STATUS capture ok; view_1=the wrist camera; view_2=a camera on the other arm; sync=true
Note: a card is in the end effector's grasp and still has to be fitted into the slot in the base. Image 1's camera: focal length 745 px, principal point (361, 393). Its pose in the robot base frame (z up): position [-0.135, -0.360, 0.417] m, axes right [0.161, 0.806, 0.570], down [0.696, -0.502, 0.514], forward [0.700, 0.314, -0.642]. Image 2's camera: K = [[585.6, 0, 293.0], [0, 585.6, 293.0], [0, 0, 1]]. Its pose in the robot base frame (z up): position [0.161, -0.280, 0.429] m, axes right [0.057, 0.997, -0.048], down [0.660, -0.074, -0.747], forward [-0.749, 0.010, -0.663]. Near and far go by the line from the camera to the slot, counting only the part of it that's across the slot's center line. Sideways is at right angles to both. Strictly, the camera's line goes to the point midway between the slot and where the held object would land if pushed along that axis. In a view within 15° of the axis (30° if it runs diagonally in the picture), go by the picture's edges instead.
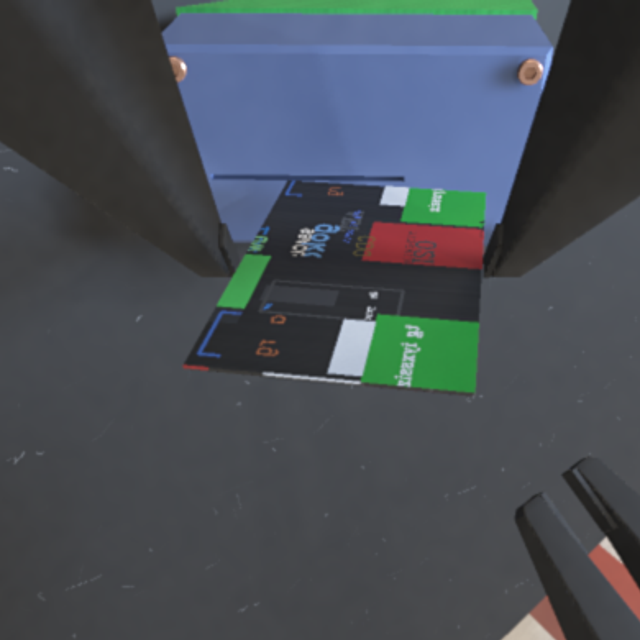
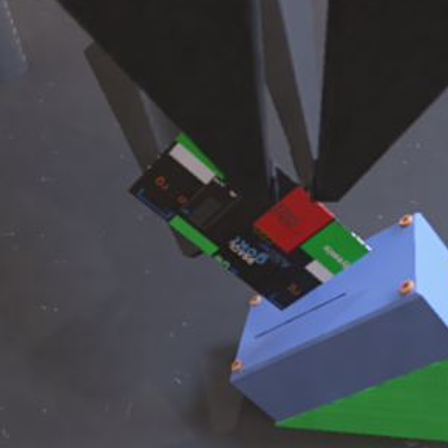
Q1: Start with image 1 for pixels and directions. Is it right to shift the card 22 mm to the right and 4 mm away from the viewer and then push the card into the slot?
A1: No. That move goes the wrong way. Tilt the card's rear end 7° to the right, pivoting on its leading end. Shift the card 22 mm to the left and 4 mm away from the viewer. Then guide it straight in.
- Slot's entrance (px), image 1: (307, 178)
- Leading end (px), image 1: (385, 187)
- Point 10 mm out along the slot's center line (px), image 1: (304, 192)
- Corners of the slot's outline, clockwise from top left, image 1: (213, 174), (402, 176), (401, 181), (214, 179)
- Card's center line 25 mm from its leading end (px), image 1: (372, 229)
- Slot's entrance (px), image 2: (297, 316)
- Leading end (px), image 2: (323, 282)
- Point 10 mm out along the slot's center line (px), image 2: (284, 303)
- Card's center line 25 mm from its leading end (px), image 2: (282, 247)
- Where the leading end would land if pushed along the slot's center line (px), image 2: (336, 296)
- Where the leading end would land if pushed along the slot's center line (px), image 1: (385, 174)
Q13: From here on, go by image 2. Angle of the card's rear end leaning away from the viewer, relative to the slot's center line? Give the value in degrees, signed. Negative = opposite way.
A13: 4
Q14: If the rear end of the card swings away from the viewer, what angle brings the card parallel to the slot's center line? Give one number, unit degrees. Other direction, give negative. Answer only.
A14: -4
